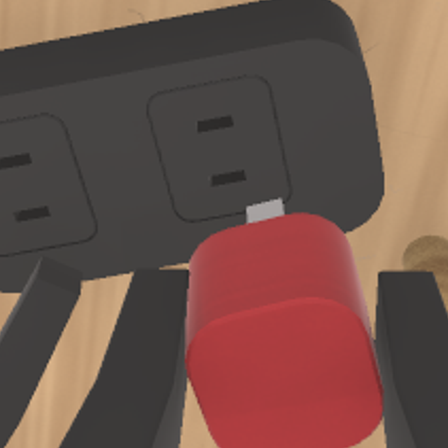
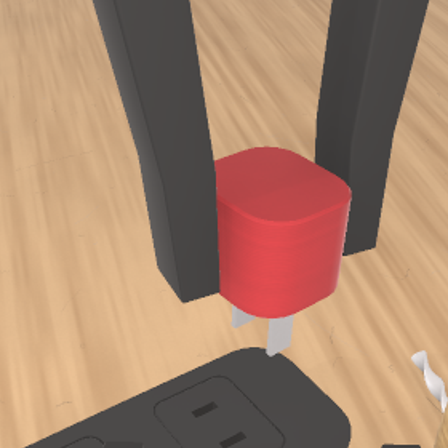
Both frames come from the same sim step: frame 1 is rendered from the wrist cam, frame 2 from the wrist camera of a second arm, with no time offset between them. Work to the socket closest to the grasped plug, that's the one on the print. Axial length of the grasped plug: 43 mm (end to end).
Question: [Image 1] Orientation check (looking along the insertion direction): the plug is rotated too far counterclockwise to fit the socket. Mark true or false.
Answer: True
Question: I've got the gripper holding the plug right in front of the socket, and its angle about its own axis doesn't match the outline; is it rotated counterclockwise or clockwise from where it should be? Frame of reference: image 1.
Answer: It's rotated 4° counterclockwise from where it should be.
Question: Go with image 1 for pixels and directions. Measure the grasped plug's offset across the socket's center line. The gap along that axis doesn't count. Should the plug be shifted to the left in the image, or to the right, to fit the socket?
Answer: It should be shifted to the left.
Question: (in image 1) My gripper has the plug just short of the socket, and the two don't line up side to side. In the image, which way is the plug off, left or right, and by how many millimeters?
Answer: Right, 9.0 mm
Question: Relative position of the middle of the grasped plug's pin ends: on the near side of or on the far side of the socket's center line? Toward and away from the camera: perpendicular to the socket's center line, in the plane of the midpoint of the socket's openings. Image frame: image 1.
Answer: far side
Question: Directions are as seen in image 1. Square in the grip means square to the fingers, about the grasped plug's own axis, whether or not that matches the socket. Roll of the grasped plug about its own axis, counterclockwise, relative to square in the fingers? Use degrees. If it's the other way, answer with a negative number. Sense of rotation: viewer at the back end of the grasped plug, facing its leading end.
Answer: 15
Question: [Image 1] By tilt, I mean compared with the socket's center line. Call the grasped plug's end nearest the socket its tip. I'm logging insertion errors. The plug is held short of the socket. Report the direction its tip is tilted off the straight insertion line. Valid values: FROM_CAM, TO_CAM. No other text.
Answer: FROM_CAM
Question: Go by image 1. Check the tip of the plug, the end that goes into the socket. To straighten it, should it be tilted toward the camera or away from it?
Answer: Toward the camera
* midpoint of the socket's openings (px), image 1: x=221, y=151
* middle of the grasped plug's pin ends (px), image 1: x=273, y=234
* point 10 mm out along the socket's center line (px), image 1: x=221, y=177
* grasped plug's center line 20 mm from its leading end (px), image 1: x=279, y=298
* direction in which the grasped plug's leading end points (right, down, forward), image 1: [-0.05, -0.52, 0.85]
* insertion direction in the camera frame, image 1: [-0.06, -0.56, 0.83]
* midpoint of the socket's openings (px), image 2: x=218, y=424
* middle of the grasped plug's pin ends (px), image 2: x=260, y=336
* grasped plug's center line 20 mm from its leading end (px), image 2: x=266, y=269
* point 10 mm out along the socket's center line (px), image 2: x=220, y=398
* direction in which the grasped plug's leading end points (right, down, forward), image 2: [-0.06, 0.70, 0.72]
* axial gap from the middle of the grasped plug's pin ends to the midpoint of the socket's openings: 28.8 mm
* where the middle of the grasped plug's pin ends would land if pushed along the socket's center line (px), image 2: x=250, y=416
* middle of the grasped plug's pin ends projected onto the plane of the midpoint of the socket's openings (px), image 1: x=266, y=153
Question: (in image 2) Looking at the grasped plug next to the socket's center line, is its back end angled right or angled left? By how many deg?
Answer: 1 degree left
